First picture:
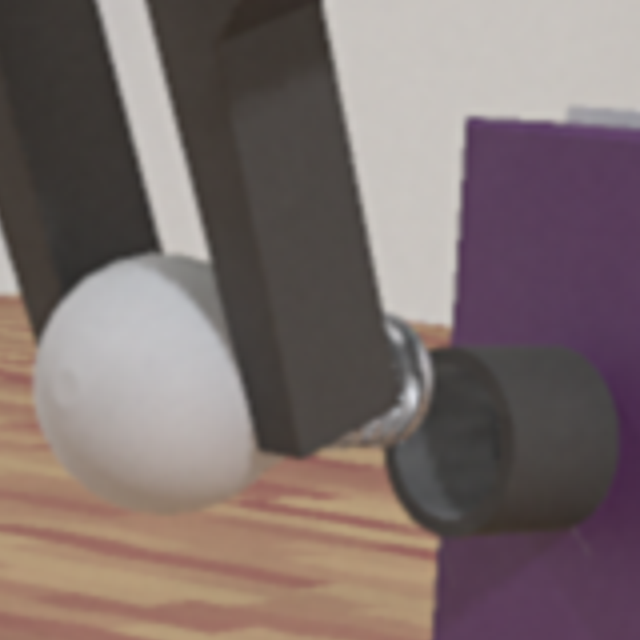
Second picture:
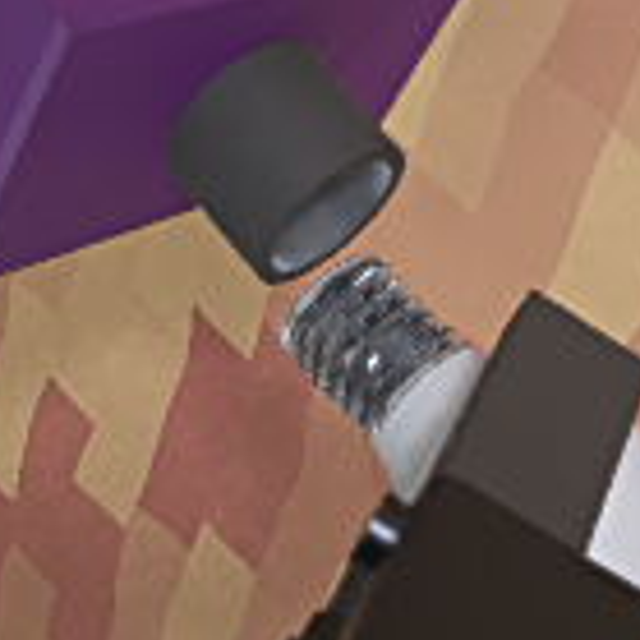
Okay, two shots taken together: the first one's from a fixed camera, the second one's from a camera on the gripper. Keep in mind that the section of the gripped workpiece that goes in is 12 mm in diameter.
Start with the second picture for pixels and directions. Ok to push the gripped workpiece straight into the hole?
No. Swing the gripped workpiece's rear end 2° left and 2° away from the camera, pivoting on its leading end. Shift the gripped workpiece 5.0 mm right and 2.9 mm away from the camera. Then guide it straight in.
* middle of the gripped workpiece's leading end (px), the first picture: (386, 378)
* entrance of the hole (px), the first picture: (447, 442)
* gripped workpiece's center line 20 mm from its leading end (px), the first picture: (214, 383)
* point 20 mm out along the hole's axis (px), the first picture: (272, 448)
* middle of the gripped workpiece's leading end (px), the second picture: (328, 299)
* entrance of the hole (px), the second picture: (332, 216)
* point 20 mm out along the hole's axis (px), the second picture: (488, 388)
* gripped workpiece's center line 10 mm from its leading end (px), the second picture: (410, 384)
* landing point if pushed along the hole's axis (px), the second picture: (282, 246)
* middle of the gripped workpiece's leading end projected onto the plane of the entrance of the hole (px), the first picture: (437, 377)
